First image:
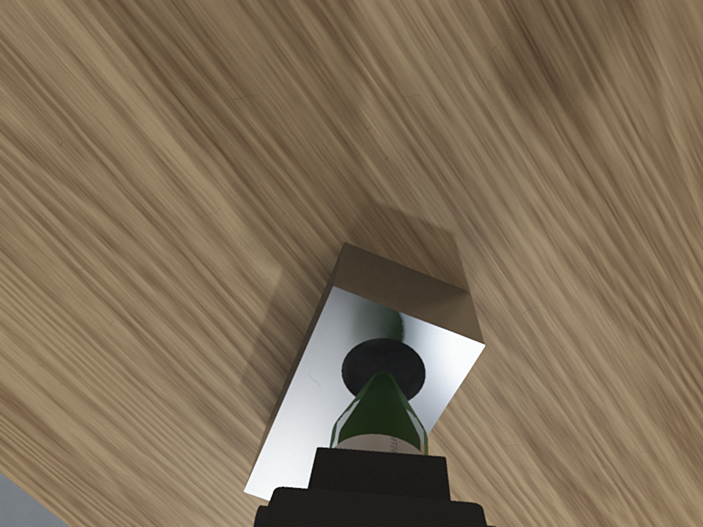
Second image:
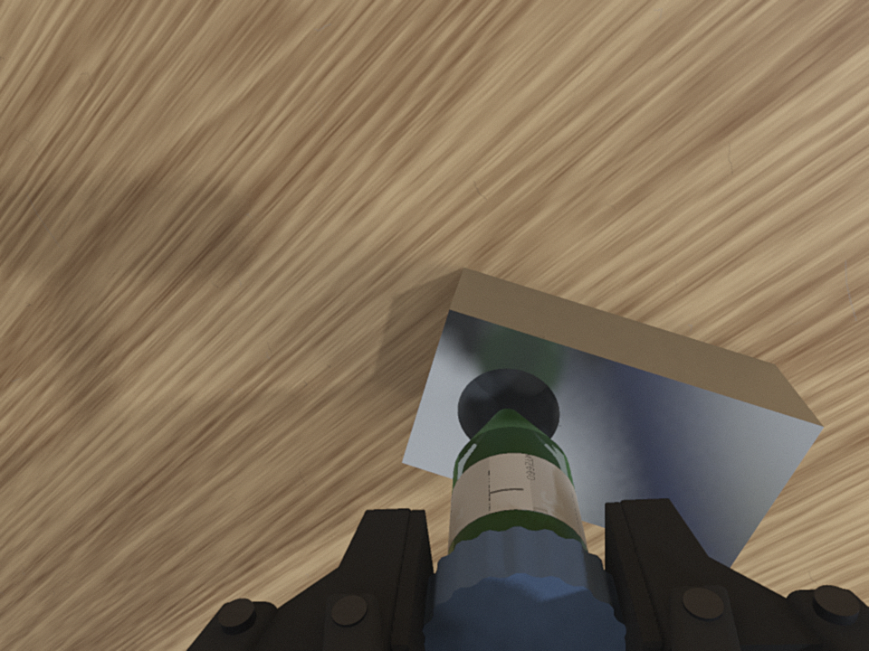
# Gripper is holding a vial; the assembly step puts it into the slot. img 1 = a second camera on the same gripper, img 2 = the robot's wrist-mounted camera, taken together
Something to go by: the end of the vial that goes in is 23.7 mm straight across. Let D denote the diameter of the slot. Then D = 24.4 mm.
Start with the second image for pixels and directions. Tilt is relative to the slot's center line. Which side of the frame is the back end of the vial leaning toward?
Right
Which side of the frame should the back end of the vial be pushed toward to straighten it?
Left
